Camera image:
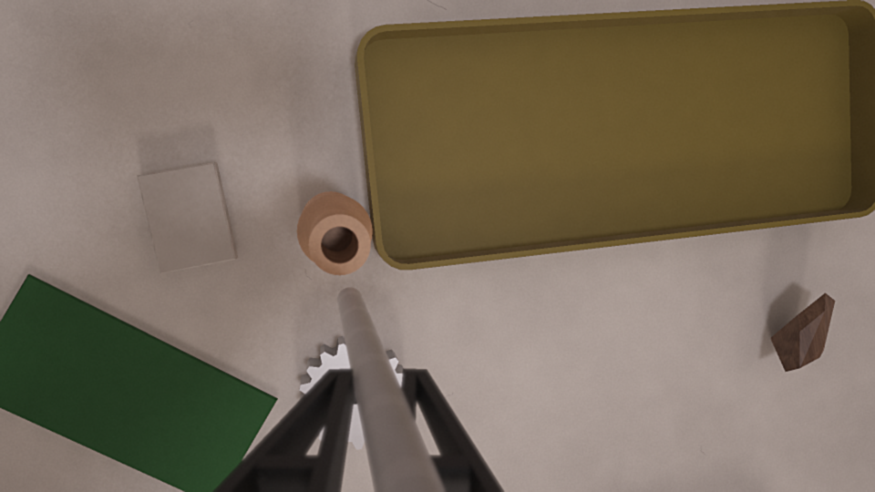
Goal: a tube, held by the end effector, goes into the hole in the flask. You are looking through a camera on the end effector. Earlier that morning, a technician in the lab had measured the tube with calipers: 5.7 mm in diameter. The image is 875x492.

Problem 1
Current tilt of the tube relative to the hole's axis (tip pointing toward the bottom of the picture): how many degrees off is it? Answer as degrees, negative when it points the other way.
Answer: 0

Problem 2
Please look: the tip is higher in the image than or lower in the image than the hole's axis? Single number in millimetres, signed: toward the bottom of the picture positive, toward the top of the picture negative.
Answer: +10.8

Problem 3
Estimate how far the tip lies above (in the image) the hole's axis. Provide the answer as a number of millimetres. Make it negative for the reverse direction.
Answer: -10.8

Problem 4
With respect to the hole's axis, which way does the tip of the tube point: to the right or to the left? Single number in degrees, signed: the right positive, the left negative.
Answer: 0
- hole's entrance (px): (339, 245)
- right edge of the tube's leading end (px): (362, 299)
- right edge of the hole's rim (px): (358, 244)
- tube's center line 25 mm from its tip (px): (356, 322)

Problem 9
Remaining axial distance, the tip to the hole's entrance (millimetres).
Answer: Can't tell exactly when looking along the axis: about 9 to 27 mm. A look from the side would settle it.
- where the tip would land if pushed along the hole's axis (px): (346, 287)
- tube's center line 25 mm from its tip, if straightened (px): (356, 322)
